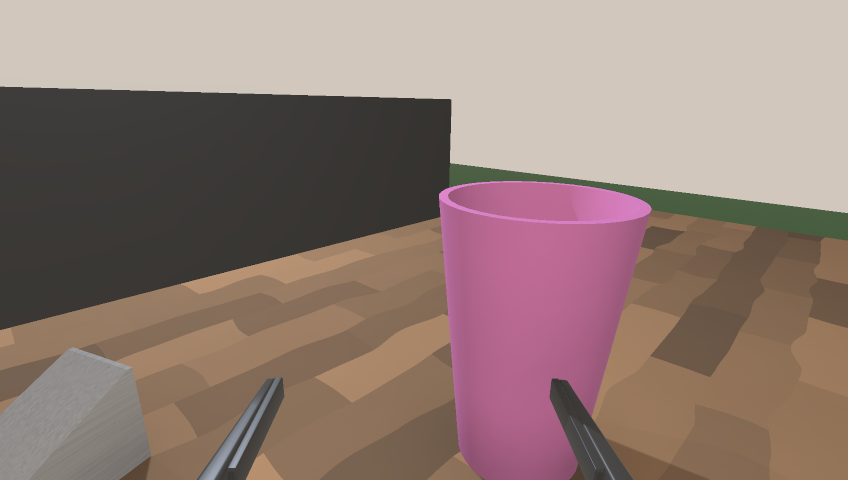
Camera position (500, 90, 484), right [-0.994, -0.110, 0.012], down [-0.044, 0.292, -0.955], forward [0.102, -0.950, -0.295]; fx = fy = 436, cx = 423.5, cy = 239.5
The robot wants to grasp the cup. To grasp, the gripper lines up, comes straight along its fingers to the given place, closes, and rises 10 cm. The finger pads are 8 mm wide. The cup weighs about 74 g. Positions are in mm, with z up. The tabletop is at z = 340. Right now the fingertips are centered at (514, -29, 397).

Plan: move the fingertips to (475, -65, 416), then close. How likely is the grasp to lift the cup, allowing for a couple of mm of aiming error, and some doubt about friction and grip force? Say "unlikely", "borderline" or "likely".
likely

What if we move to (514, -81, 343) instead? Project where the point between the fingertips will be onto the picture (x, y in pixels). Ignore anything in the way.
(430, 418)

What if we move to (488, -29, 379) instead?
(495, 439)

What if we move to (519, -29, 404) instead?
(402, 367)
